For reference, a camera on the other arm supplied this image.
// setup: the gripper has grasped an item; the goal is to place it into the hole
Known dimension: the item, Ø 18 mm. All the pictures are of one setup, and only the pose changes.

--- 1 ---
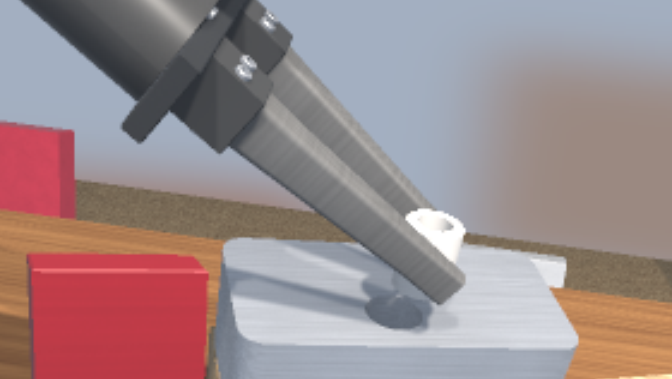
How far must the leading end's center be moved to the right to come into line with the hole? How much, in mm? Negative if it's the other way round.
-5.9
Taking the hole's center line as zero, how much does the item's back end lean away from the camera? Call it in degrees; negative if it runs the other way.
3
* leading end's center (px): (420, 285)
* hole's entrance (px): (394, 312)
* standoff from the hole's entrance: 9.9 mm

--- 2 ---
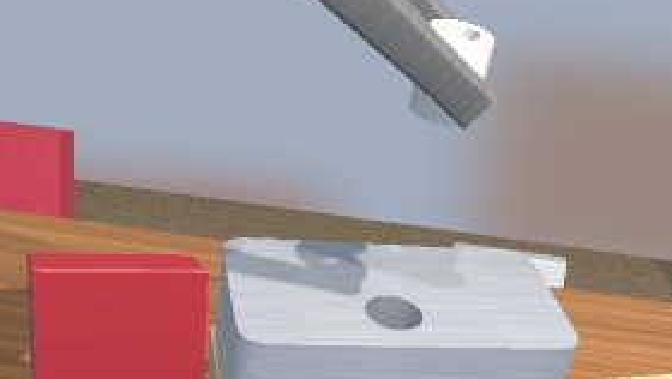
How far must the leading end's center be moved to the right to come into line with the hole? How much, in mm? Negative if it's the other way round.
0.0
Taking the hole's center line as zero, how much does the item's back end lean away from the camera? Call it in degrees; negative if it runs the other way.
0
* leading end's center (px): (441, 112)
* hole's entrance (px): (394, 312)
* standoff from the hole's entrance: 66.0 mm

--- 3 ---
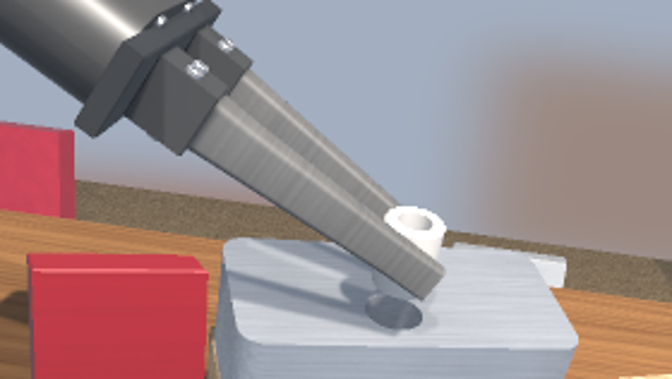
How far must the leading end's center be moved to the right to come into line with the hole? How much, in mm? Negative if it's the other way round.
0.0
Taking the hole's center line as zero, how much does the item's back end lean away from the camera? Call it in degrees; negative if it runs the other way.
0
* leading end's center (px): (401, 282)
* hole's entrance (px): (394, 312)
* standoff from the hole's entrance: 11.2 mm

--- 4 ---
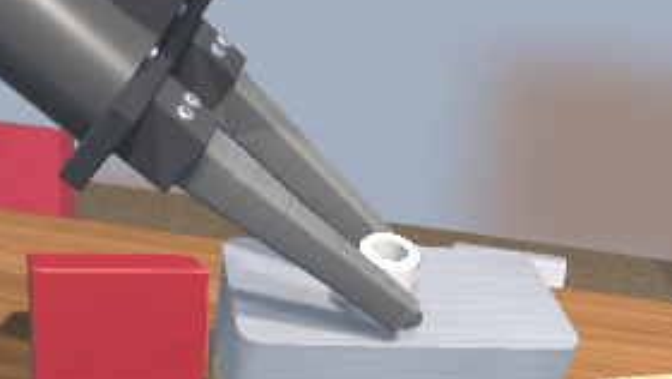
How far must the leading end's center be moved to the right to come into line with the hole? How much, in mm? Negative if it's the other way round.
5.6
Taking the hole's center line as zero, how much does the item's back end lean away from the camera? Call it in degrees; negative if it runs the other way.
-4
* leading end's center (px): (377, 306)
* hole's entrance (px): (394, 312)
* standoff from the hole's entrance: 1.8 mm

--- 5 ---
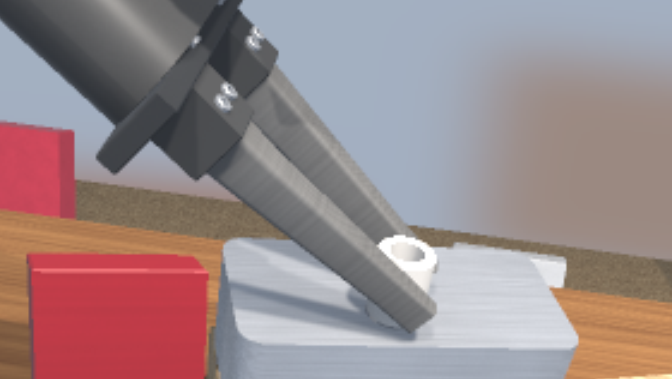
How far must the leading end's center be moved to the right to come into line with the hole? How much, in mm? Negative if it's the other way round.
0.2
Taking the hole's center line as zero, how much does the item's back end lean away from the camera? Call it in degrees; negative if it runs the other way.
-2
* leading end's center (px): (393, 309)
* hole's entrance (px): (394, 312)
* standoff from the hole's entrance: 1.1 mm

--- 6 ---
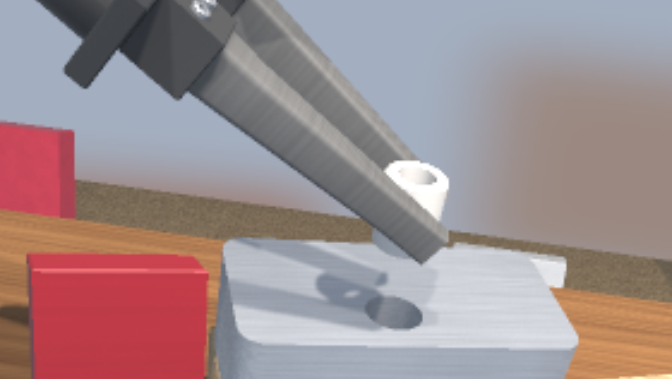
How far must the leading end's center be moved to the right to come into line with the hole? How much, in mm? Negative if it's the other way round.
2.4
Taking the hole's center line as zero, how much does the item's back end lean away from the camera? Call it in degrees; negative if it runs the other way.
0
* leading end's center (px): (402, 242)
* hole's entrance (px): (394, 312)
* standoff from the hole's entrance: 27.9 mm
